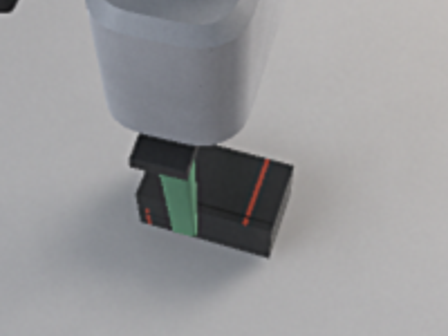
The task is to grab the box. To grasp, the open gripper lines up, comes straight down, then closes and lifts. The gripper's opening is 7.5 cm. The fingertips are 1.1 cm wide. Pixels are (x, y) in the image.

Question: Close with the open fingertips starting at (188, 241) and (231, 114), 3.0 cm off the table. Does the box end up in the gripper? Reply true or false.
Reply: false
